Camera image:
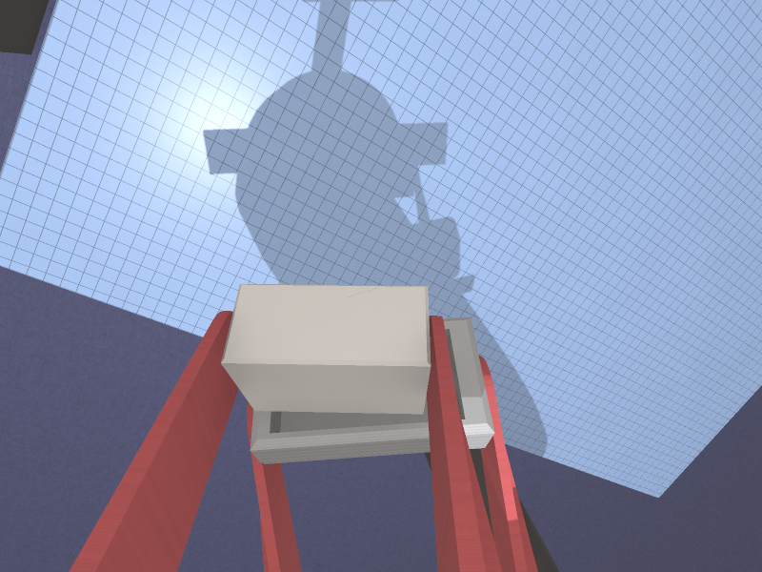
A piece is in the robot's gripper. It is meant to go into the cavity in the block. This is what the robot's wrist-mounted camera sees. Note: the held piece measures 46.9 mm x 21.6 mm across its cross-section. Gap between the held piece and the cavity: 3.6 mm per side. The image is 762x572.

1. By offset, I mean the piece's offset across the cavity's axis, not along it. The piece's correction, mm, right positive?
6.9 mm
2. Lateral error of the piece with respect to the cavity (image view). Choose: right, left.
Left
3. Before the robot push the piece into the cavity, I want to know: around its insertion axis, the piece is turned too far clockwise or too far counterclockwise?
Too far clockwise
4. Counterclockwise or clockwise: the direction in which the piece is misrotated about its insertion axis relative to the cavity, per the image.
clockwise
